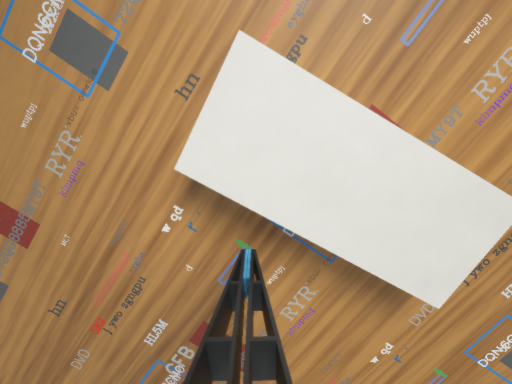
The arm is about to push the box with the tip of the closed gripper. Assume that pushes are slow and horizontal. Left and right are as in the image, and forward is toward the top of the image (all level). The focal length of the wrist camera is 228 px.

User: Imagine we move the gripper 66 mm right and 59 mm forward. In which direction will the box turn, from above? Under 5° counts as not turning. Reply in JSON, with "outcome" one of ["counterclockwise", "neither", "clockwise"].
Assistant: {"outcome": "neither"}

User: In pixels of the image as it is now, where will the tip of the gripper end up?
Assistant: [366, 164]

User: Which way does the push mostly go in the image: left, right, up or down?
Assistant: right

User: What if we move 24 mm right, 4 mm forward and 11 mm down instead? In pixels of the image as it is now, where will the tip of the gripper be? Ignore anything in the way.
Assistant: [285, 245]

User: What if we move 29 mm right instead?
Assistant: [295, 259]

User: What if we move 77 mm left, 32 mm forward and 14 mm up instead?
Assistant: [103, 215]

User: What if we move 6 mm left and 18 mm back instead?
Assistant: [240, 284]

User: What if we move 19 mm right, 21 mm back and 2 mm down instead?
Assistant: [278, 287]
